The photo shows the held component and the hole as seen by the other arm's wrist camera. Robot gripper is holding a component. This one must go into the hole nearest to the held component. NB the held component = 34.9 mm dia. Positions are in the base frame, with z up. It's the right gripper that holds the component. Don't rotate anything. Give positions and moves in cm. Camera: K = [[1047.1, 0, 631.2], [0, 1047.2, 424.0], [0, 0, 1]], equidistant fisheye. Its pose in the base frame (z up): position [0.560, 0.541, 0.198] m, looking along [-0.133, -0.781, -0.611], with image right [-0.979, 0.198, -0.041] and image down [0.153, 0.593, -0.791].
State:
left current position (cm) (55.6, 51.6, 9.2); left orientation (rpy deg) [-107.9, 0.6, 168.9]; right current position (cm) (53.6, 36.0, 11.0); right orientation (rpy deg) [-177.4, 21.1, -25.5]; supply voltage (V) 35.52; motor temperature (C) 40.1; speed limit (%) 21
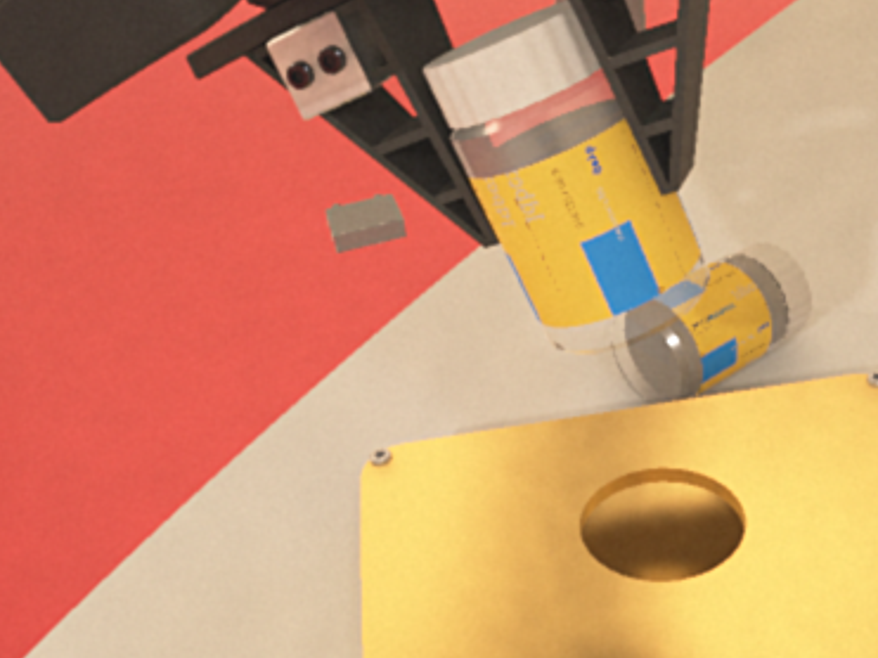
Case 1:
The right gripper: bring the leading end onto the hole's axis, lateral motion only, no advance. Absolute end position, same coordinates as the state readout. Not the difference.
(53.0, 35.6, 11.0)
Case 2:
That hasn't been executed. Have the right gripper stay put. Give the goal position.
(53.6, 36.0, 11.0)
